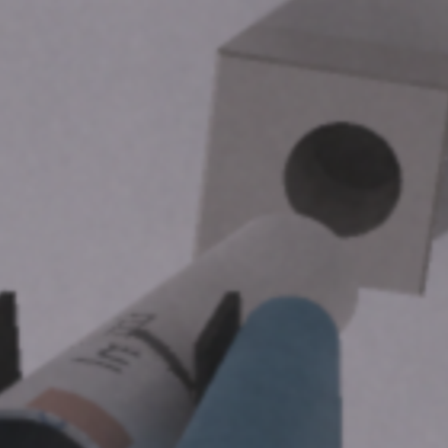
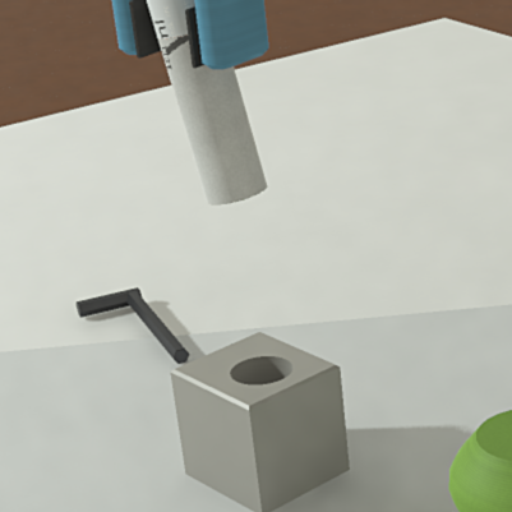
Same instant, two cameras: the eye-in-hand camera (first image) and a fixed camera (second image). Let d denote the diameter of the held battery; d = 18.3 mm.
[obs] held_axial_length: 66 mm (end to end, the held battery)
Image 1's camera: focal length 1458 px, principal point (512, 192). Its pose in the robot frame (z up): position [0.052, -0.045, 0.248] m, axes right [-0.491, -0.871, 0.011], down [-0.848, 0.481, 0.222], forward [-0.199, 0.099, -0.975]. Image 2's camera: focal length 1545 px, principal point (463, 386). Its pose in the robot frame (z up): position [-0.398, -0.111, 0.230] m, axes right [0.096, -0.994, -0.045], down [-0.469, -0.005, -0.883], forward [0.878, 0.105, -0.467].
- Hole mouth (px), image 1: (342, 180)
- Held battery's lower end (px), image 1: (290, 282)
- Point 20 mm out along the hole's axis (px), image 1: (329, 208)
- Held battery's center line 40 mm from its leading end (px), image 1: (154, 399)
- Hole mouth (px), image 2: (261, 370)
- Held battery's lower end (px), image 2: (237, 195)
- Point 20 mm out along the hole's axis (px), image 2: (254, 312)
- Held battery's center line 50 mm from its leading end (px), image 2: (188, 26)
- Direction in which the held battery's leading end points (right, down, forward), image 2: [0.22, 0.91, 0.36]
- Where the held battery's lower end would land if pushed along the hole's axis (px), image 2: (258, 370)
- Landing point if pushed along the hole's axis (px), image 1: (338, 183)

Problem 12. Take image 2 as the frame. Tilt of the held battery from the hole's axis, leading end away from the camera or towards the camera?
Towards

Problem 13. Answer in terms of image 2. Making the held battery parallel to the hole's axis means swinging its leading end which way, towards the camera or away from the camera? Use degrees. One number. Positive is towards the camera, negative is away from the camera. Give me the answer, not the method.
-8

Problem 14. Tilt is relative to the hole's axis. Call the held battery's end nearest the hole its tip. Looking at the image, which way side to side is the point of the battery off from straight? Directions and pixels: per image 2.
Right

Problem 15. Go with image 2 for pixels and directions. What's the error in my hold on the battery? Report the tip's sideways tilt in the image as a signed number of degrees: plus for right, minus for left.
9°

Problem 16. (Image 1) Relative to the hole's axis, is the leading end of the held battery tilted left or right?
Right
